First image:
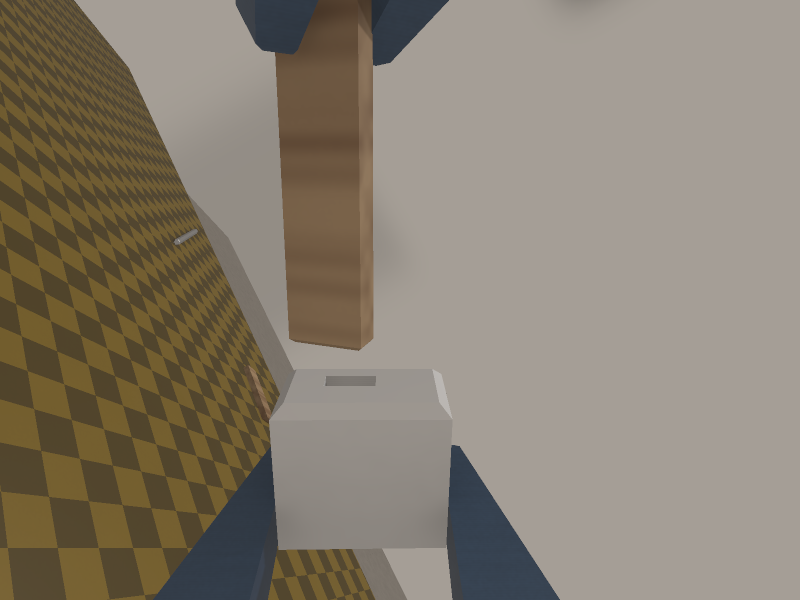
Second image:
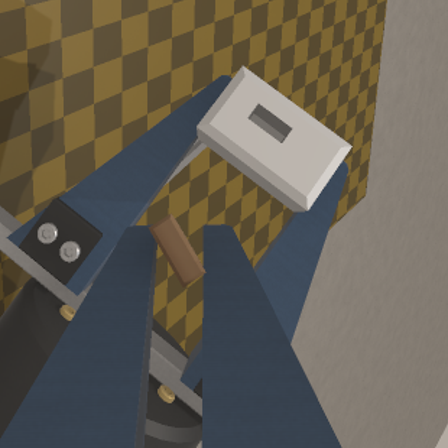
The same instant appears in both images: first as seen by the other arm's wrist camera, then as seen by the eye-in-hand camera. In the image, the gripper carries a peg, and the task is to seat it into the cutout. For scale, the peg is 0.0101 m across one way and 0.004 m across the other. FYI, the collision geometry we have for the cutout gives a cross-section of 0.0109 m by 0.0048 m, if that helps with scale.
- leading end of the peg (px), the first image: x=331, y=342
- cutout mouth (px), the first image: x=350, y=380
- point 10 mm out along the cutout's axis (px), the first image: x=349, y=337
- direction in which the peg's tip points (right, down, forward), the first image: [-0.01, 0.97, 0.26]
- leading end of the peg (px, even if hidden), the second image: x=181, y=247
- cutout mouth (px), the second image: x=270, y=123
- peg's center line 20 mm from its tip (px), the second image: x=179, y=248
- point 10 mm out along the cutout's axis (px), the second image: x=273, y=118
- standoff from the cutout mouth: 23.7 mm
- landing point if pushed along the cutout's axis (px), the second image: x=184, y=243
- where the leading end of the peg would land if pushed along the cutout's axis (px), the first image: x=336, y=495
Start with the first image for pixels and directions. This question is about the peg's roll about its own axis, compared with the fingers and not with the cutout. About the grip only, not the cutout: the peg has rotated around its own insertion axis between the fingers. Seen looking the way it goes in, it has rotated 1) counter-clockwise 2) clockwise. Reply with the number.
1
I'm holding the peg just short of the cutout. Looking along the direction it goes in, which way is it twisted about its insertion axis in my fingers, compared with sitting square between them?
Counterclockwise
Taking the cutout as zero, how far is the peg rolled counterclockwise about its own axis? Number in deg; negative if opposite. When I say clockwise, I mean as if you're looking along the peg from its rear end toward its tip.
-21.0
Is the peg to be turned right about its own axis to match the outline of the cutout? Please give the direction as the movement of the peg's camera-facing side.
yes
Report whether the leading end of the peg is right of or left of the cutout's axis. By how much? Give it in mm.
2.9 mm left
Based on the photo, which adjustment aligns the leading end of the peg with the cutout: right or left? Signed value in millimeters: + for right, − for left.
2.9
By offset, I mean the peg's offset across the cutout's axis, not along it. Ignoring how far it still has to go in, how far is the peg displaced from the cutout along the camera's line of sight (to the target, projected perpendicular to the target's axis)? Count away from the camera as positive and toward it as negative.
-36.3 mm
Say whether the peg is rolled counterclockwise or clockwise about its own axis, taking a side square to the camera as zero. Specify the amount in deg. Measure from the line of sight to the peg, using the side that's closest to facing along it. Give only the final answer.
27.4 degrees clockwise
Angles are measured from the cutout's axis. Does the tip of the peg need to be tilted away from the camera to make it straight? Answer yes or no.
yes
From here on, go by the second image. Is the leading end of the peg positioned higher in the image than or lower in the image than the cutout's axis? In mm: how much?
29.4 mm lower
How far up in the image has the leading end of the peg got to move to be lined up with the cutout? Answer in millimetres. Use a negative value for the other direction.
29.4
